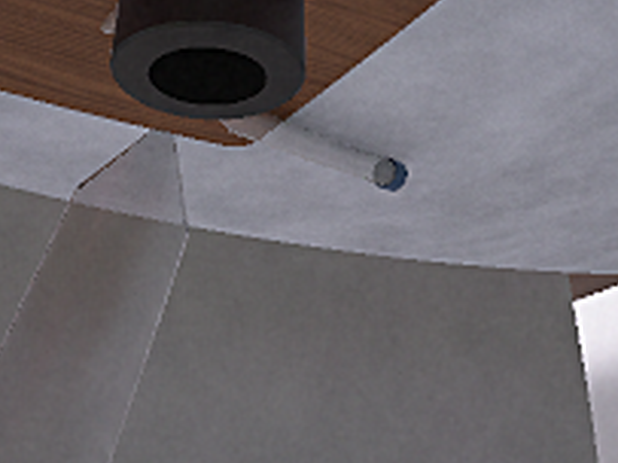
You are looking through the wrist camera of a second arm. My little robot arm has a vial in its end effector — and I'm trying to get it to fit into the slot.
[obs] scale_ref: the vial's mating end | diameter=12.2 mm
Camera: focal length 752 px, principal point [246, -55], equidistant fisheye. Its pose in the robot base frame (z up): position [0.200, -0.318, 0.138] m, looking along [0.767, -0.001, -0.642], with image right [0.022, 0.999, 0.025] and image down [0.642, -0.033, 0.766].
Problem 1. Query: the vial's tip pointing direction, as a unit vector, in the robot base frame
[0.27, 0.24, -0.93]
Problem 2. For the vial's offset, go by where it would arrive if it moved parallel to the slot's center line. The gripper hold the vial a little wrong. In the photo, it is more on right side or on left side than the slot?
Left side
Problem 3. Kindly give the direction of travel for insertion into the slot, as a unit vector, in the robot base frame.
[-0.01, 0.04, -1.00]
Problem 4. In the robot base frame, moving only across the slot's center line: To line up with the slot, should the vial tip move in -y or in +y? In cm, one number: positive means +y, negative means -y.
0.5
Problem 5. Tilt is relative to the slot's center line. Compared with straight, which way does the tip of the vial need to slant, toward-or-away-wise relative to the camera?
Toward the camera
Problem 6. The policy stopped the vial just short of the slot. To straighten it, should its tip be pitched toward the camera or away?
Its tip should be pitched toward the camera.
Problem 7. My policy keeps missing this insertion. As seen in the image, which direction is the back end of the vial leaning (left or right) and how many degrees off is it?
Left, 13 degrees
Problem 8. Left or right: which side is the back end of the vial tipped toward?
Left
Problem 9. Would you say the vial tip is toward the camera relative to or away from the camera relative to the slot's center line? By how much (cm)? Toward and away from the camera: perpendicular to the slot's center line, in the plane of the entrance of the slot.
0.2 cm away
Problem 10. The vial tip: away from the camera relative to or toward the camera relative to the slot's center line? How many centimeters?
0.2 cm away
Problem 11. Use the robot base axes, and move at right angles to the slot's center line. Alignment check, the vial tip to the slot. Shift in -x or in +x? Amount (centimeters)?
0.1 cm -x
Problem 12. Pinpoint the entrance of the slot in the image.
[207, 78]
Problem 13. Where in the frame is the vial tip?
[162, 138]
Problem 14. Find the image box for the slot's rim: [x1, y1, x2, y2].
[148, 47, 266, 105]
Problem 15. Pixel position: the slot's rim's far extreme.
[204, 105]
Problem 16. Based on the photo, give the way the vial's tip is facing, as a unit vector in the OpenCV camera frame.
[0.22, -0.55, 0.81]
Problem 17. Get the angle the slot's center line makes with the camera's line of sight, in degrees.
61
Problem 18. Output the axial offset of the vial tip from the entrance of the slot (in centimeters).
0.7
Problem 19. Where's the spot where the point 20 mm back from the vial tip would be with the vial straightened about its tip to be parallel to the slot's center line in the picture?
[148, 319]
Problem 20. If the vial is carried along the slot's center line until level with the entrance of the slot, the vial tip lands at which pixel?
[166, 82]
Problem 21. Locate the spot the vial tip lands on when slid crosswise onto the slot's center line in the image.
[204, 134]
